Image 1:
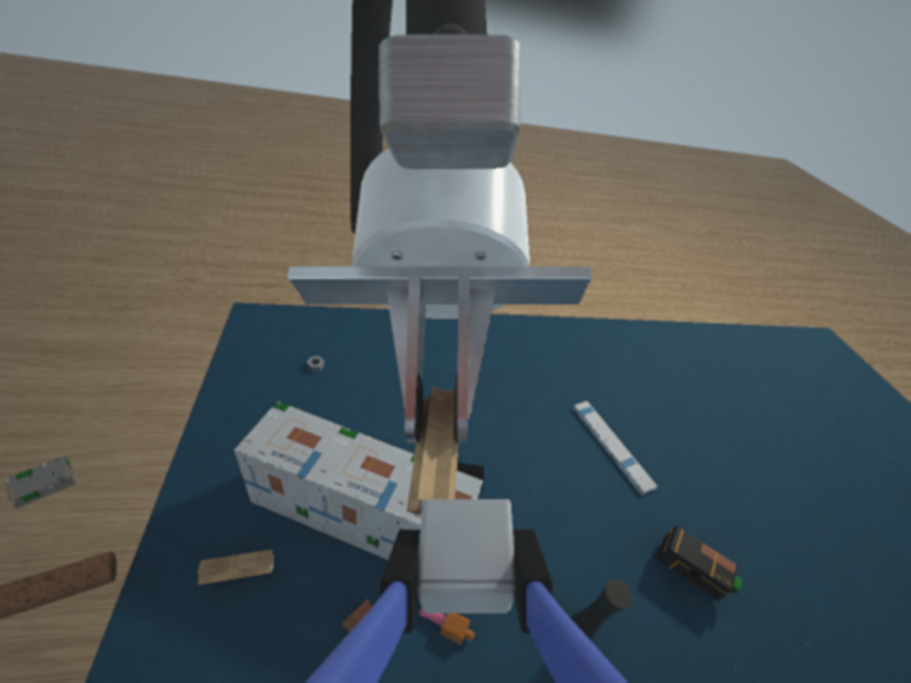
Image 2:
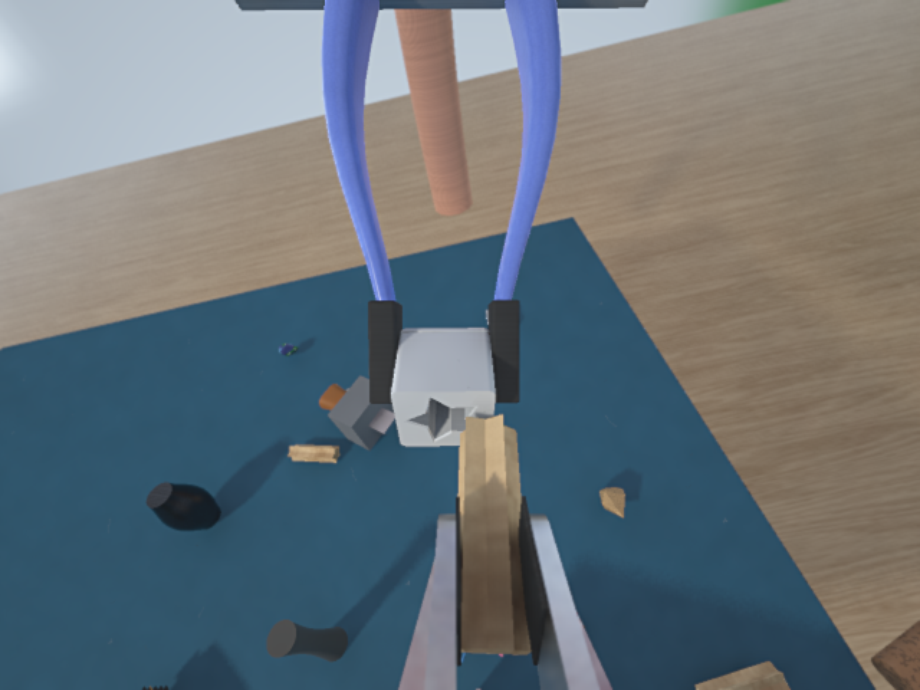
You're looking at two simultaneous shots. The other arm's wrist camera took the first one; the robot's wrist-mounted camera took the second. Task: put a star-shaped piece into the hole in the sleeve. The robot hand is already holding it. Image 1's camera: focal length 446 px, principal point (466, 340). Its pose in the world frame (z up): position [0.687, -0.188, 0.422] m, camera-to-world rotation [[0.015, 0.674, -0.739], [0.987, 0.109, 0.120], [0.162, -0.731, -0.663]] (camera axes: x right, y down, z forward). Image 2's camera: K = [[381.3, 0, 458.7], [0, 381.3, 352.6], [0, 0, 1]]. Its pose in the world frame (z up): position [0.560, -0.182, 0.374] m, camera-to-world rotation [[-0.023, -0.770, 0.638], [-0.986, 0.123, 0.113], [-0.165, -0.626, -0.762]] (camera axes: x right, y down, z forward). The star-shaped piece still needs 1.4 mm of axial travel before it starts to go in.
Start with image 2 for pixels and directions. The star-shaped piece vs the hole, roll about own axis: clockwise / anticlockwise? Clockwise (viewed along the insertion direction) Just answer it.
anticlockwise

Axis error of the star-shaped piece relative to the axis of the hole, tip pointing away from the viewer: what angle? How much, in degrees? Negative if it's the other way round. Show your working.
If it were straight, the star-shaped piece would be seen about 56° from end-on
It's seen about 62° from end-on
Its back end leans 62 - 56 = 6° away from the viewer, so its tip points toward the viewer
=> -6
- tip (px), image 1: (430, 511)
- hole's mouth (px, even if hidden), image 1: (466, 515)
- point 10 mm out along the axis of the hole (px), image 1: (466, 487)
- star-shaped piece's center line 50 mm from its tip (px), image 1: (442, 399)
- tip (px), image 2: (486, 426)
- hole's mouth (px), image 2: (444, 421)
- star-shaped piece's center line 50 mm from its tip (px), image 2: (490, 644)
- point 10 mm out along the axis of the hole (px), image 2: (443, 451)
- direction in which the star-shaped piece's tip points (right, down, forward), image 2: [0.03, -0.78, 0.63]
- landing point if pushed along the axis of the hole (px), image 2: (486, 421)
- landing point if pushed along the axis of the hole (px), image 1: (430, 516)
